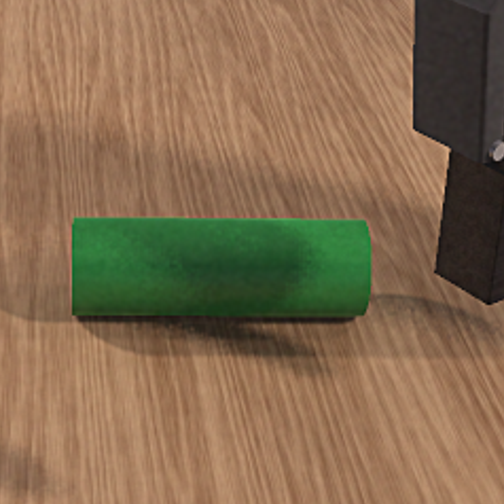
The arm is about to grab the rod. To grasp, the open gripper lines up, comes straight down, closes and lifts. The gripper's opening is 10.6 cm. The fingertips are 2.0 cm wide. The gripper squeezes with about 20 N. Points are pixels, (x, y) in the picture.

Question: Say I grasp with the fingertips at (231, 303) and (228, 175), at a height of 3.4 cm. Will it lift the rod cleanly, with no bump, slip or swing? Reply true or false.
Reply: false
